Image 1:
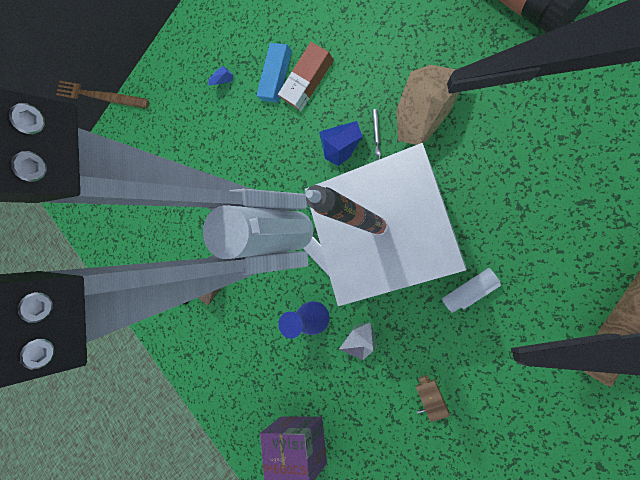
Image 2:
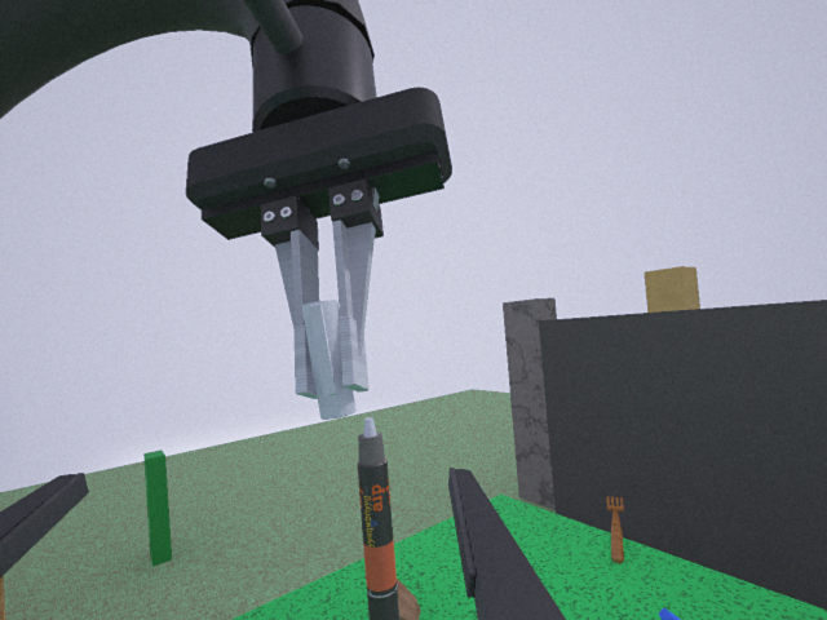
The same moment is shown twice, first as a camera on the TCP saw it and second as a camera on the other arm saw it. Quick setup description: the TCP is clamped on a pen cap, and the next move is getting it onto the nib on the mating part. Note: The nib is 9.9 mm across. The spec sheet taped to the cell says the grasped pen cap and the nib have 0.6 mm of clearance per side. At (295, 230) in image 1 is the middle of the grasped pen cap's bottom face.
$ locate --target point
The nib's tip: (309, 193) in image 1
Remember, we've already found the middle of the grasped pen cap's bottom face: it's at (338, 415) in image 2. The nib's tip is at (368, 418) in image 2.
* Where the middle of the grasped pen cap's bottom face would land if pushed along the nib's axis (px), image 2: (338, 417)
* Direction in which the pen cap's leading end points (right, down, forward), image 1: [0.36, -0.03, 0.93]
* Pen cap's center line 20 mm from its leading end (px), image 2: (330, 364)
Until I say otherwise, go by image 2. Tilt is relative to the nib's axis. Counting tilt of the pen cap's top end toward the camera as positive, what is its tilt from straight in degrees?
-2°
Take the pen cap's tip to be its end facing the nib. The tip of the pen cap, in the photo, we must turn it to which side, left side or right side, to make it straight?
left
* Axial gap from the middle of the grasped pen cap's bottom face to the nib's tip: 0.8 mm
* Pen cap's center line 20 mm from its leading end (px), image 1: (269, 231)
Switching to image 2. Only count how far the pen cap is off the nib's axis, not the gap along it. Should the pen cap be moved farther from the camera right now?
No
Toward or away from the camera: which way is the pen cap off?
Away from the camera
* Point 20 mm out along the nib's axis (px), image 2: (364, 365)
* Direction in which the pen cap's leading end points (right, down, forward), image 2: [0.18, 0.98, -0.05]
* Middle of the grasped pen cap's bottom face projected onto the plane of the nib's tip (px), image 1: (296, 230)
